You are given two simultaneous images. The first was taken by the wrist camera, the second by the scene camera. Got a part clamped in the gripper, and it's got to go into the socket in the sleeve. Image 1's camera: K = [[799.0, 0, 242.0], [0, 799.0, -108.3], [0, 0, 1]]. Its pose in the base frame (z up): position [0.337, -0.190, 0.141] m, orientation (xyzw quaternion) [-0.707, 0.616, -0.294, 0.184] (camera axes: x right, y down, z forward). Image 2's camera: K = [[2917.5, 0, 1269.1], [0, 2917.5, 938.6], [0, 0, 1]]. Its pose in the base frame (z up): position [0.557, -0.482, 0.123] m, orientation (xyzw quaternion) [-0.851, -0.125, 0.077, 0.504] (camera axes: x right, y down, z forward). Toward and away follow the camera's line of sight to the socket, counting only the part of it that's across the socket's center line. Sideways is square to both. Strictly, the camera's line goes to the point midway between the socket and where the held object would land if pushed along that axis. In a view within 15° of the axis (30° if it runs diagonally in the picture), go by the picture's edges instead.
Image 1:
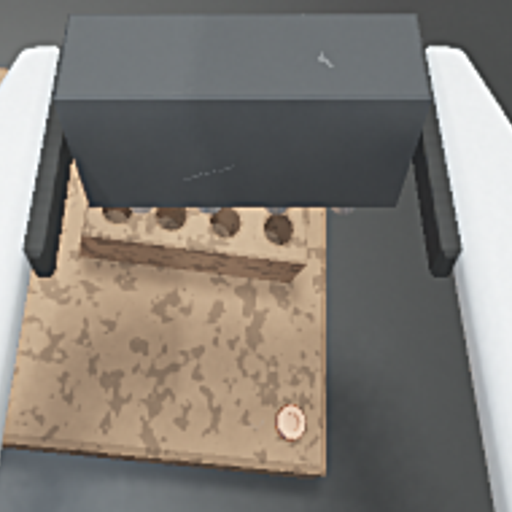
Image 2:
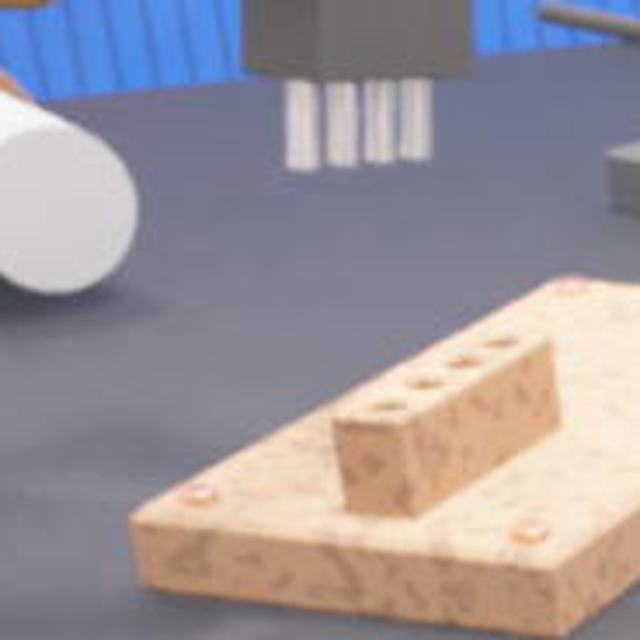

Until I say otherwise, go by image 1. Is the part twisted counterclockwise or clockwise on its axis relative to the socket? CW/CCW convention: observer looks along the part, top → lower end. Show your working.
Across its lower end, its midline runs from [130, 201] to [354, 201]
Matched to the socket, that would run from [131, 194] to [354, 208]
So it's rolled about 4° counterclockwise
Final answer: Counterclockwise

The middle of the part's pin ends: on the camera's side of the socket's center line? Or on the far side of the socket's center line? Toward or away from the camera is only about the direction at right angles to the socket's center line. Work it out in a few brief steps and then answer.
Image 1: lower end at [242, 201], socket at [199, 217]
Image 2: lower end at [361, 161], socket at [444, 372]
Let g be the gap along the axis, d the offset away from image 1's camera, and s the offset to the right in image 1
s ≈ 4.0 mm
In image 1 it looks 3.8 mm out along the axis: 0.32 g + 0.95 d - 0.05 s = 3.8
In image 2 it looks 23.0 mm out along the axis: 0.96 g - 0.24 d - 0.16 s = 23.0
Solving: g = 23.7 mm, d = -3.8 mm
Final answer: Camera's side
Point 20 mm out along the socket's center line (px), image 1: [222, 168]
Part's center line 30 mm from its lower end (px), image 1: [242, 67]
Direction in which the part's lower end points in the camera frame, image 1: [0.00, 0.69, 0.72]
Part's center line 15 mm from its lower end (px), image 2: [362, 18]
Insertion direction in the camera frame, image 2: [0.01, 0.88, 0.48]
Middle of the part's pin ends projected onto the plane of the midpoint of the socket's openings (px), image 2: [393, 374]
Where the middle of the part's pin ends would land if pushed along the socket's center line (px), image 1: [211, 256]

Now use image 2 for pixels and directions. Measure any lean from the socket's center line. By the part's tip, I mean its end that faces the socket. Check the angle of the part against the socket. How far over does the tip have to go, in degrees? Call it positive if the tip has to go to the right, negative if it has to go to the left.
+9°
